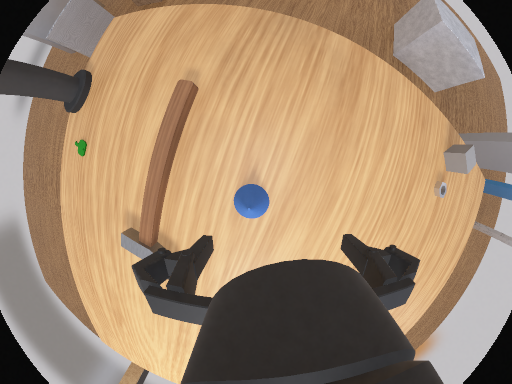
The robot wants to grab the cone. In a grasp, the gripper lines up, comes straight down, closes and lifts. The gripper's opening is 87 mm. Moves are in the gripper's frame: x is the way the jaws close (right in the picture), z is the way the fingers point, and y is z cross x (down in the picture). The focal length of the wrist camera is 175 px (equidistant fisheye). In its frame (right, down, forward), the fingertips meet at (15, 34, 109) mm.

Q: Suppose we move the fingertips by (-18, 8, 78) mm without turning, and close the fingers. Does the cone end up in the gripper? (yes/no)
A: no

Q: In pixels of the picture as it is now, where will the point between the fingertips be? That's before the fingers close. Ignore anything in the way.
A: (256, 218)

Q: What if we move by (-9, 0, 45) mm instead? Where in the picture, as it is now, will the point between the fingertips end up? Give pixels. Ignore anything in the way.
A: (264, 221)

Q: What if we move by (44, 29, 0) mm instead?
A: (334, 275)
